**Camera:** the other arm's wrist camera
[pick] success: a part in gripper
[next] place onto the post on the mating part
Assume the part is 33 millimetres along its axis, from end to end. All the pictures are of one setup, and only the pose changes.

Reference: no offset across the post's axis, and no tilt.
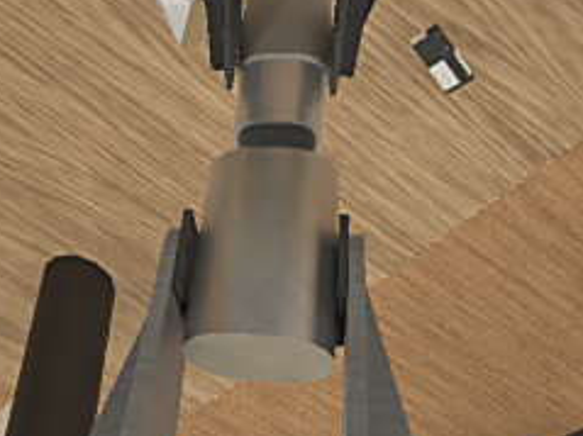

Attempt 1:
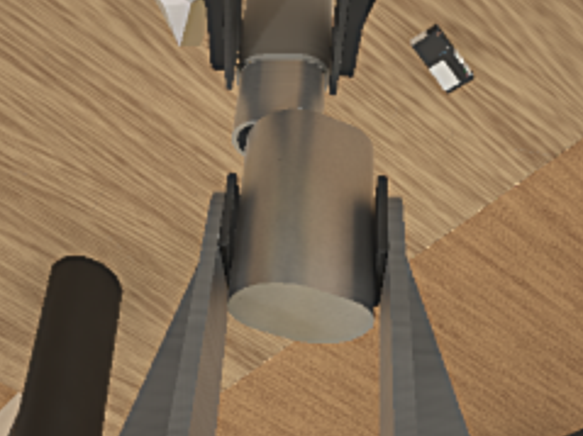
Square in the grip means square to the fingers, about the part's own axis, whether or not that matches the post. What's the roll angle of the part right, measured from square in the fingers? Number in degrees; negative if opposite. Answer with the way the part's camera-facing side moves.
29
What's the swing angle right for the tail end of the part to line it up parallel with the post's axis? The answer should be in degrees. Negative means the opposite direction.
0
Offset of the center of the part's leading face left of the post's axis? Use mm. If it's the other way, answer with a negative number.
-5.9
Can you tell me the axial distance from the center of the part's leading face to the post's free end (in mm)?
0.3

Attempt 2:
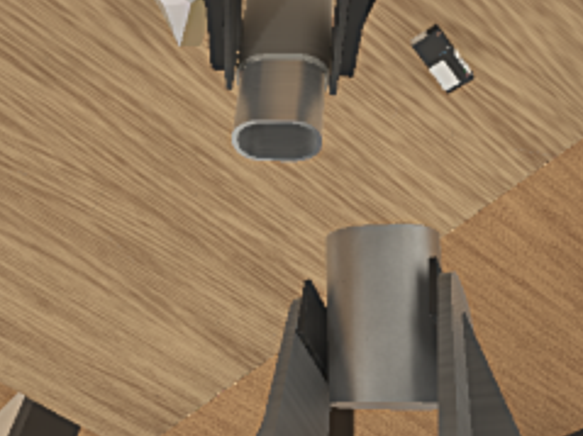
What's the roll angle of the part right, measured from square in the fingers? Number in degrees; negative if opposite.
16
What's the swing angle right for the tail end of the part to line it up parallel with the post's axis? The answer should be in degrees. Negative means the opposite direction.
-3
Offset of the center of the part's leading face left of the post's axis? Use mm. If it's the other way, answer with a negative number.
-20.3
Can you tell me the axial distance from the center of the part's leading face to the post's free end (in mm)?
2.4
